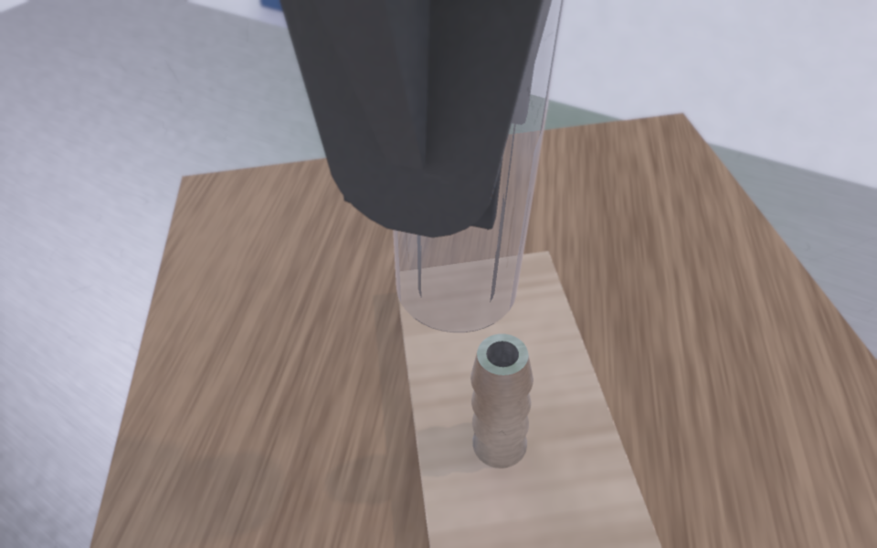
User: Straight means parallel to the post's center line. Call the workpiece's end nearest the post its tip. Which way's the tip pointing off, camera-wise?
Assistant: Away from the camera.
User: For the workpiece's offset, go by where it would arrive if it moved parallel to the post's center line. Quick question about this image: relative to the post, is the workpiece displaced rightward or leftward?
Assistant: It's displaced leftward.
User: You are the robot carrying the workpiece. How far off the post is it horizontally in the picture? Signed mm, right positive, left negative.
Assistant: -6 mm
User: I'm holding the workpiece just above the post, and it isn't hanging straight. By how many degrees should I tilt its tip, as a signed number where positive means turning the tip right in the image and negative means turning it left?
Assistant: 4°
